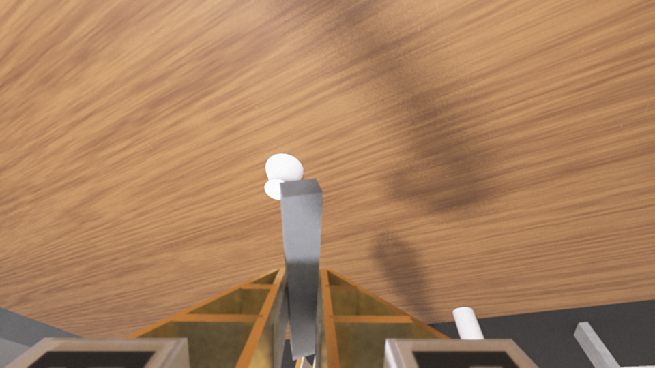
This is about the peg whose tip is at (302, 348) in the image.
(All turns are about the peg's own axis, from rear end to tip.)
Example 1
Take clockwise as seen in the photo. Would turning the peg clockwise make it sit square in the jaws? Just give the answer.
Yes
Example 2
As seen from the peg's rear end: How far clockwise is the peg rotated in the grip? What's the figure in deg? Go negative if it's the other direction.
-16
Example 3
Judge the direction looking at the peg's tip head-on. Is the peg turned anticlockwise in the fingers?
No
